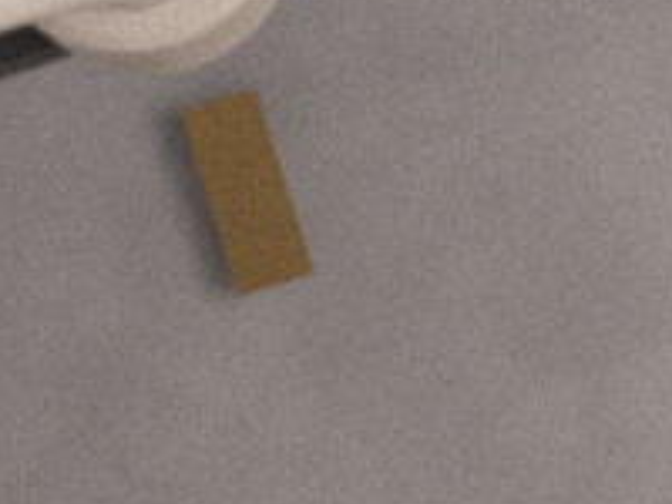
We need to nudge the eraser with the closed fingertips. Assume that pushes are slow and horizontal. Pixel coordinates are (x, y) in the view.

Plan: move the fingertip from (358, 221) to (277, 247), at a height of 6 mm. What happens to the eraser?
It slides, and turns clockwise by about 20° (seen from above).
